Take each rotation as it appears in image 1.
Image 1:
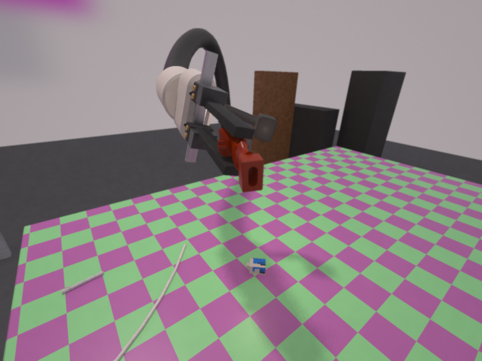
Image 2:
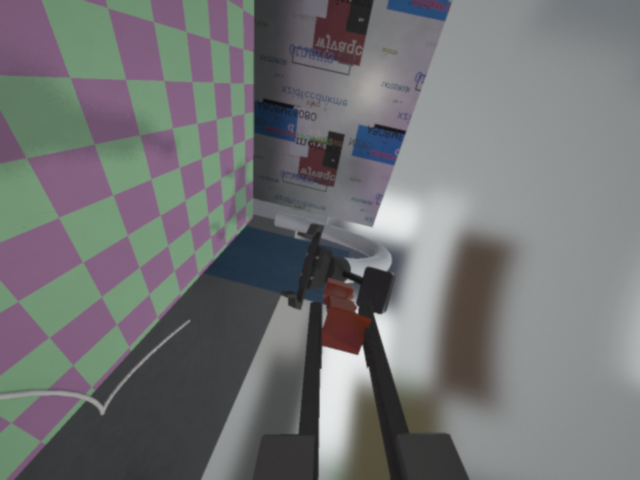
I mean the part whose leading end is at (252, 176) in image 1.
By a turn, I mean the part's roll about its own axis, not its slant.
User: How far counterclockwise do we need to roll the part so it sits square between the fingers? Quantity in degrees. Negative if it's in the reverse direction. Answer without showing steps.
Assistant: -17
